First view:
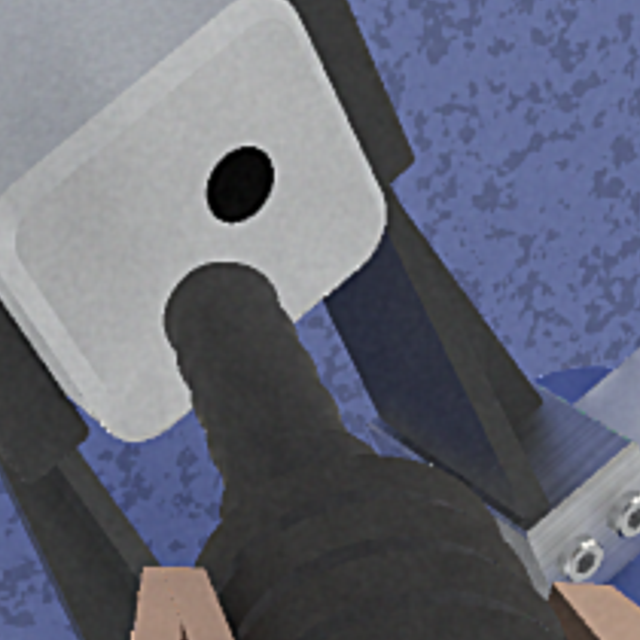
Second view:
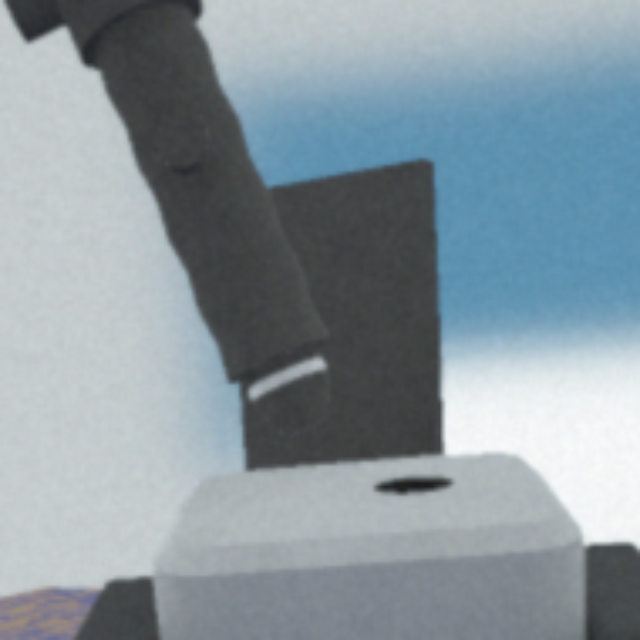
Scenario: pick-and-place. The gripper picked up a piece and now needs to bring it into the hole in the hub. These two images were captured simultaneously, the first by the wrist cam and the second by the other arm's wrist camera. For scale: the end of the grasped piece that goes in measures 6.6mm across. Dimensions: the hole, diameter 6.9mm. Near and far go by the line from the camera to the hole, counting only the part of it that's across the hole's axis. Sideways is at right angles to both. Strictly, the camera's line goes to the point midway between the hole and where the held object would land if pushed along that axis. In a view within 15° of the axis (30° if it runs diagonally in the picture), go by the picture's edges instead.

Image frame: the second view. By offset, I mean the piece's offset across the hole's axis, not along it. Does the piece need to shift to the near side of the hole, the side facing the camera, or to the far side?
far

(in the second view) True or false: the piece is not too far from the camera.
True

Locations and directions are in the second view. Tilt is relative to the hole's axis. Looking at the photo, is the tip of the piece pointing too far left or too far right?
It's pointing too far right.

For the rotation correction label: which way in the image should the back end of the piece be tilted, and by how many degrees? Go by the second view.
Right, 19°

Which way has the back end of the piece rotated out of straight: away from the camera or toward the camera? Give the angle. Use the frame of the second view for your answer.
Away from the camera, 12°

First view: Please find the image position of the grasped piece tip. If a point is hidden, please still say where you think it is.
(208, 285)

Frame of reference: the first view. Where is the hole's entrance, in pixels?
(240, 185)

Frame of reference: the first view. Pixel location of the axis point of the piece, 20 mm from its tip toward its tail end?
(258, 397)

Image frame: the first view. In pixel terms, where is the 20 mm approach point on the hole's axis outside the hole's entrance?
(388, 267)

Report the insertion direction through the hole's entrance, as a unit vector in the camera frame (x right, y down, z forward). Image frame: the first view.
[-0.42, -0.41, 0.81]

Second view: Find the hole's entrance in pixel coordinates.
(413, 484)

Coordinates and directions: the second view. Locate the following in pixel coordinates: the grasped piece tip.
(307, 428)

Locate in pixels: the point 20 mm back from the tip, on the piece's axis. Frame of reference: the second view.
(213, 203)

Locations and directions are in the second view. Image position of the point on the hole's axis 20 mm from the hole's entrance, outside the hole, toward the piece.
(399, 241)

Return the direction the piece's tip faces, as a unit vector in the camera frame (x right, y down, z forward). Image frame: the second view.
[0.39, 0.92, 0.06]

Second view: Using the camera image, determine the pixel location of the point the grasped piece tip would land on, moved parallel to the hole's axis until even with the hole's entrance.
(312, 496)

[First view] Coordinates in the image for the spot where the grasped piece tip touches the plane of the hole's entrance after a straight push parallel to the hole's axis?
(171, 260)
